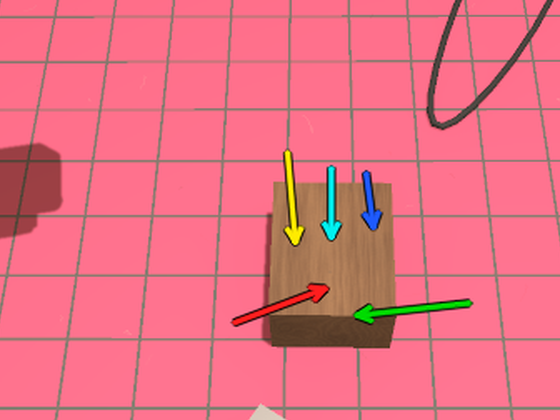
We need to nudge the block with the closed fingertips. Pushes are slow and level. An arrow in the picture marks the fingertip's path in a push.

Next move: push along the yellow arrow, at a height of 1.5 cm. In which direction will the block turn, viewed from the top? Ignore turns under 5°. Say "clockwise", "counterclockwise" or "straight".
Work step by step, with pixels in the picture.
The push goes from (287, 152) to (295, 242).
In the picture, it goes mostly down.
The center of mass is at (331, 265).
The push's line passes left of the center of mass.
Pushing down, left of the center of mass, turns it counterclockwise.
Answer: counterclockwise
